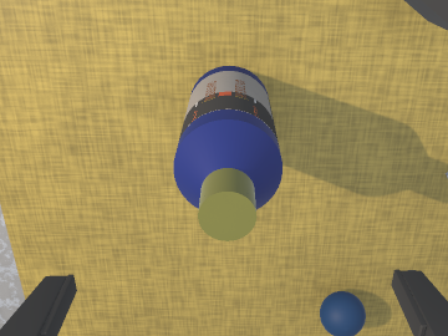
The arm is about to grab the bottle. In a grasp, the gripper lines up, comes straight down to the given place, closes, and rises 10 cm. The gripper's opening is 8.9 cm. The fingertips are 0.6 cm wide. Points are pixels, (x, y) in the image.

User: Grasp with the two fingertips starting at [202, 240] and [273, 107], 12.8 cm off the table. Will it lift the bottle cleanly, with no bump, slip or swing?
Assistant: Yes.
